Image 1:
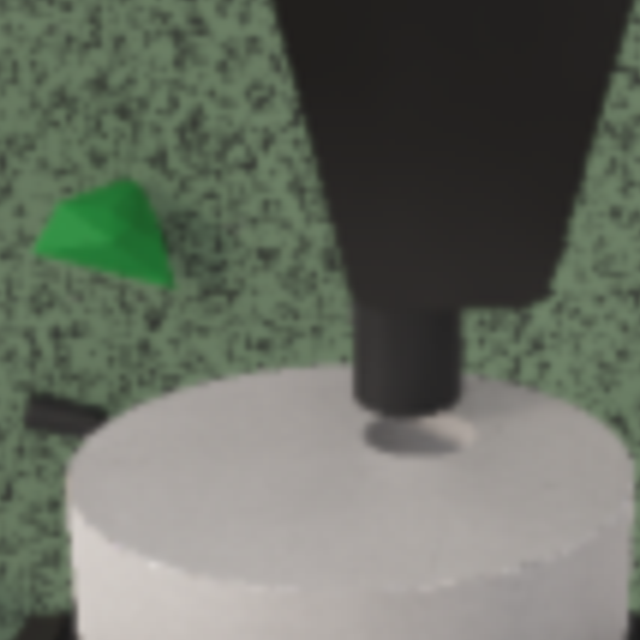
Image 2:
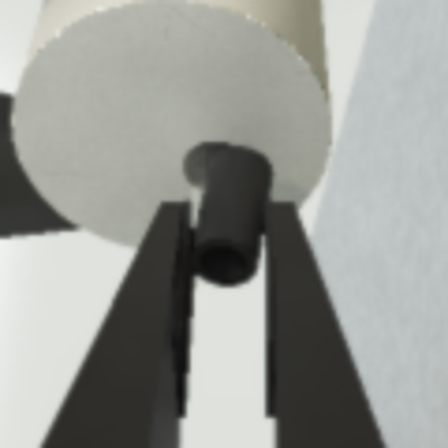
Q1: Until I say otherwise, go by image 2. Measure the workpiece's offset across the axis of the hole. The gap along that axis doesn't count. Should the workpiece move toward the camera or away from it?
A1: away
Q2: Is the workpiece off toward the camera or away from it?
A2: toward
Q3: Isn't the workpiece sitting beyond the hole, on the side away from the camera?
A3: No
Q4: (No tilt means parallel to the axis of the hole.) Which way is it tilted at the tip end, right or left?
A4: right
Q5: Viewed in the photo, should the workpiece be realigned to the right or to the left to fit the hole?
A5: Left
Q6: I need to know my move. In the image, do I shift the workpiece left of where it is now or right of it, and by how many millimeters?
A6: Left of it, 3 mm
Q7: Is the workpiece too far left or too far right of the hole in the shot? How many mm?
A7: Right, 3 mm
